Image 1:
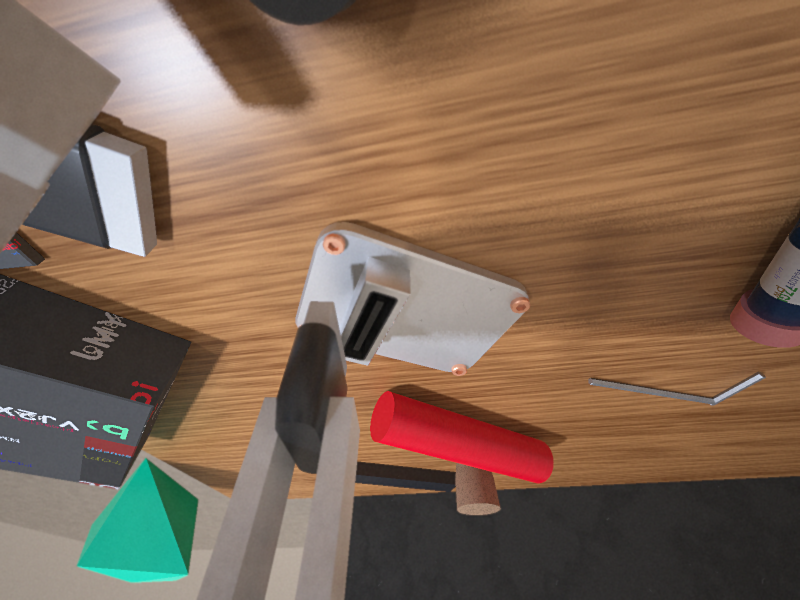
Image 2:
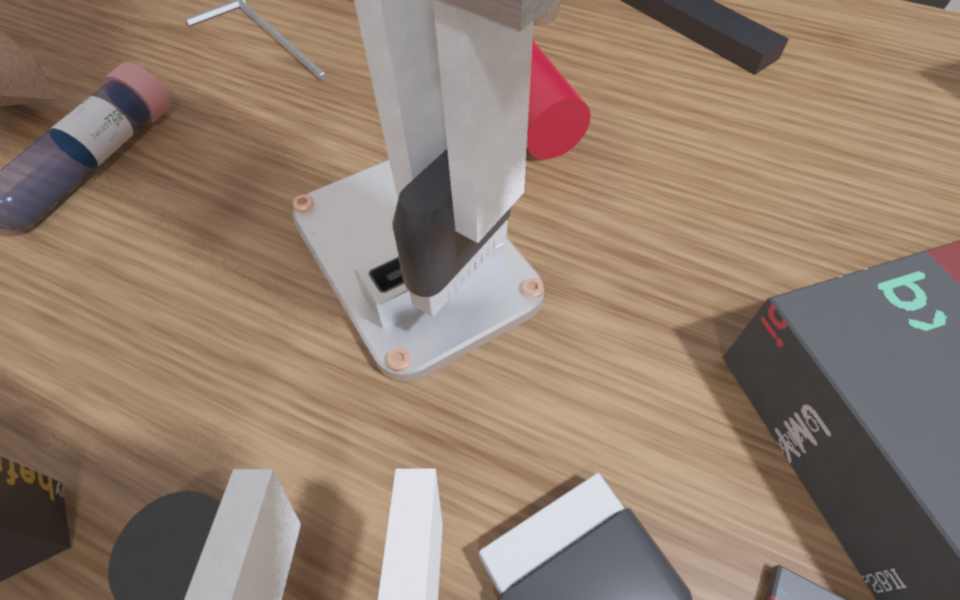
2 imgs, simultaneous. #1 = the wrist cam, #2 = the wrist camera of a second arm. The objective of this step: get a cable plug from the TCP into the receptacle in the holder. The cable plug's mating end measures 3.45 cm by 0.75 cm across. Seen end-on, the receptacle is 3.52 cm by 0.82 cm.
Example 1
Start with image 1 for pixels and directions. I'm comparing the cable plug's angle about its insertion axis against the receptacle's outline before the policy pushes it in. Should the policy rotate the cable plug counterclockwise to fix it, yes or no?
No.
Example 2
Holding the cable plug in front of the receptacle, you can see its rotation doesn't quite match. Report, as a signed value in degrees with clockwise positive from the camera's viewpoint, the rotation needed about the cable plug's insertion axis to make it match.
+22 degrees
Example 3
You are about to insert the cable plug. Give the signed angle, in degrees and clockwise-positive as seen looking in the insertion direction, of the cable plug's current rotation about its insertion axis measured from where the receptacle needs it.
-22°
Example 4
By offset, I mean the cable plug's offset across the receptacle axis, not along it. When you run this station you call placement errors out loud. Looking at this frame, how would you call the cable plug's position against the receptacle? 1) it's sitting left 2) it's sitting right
1
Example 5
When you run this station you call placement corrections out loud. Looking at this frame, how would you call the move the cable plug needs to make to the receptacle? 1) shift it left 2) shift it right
2
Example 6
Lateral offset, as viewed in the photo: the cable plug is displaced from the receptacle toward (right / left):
Left
